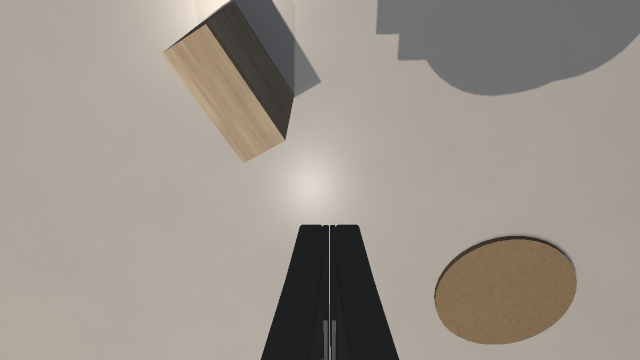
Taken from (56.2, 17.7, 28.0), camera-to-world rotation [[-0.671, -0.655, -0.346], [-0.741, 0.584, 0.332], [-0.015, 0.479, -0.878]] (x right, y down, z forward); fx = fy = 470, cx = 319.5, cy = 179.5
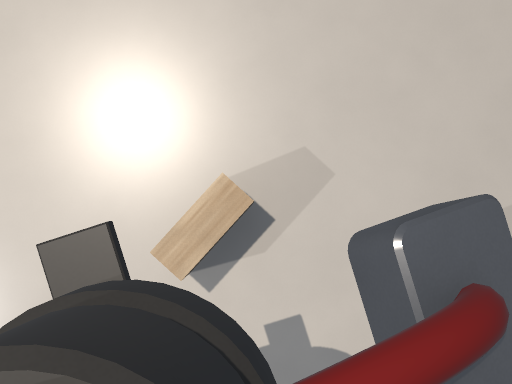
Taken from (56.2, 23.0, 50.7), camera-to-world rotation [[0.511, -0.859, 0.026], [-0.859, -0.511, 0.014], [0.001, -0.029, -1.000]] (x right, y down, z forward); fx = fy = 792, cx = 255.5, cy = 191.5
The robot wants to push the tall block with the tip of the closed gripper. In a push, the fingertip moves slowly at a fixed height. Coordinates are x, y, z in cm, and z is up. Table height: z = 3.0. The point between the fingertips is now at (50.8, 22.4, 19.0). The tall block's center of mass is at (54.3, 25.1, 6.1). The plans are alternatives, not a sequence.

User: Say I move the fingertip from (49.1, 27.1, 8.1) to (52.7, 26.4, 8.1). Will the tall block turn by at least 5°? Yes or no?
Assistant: Yes

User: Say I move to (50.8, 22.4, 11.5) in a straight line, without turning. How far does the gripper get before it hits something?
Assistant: All the way

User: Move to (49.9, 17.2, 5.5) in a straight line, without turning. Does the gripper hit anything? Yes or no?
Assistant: No

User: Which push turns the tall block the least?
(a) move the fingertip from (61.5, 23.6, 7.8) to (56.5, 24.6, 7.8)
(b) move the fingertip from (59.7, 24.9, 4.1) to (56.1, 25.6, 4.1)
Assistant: (a)

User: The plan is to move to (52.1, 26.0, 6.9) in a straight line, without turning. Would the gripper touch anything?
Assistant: Yes.
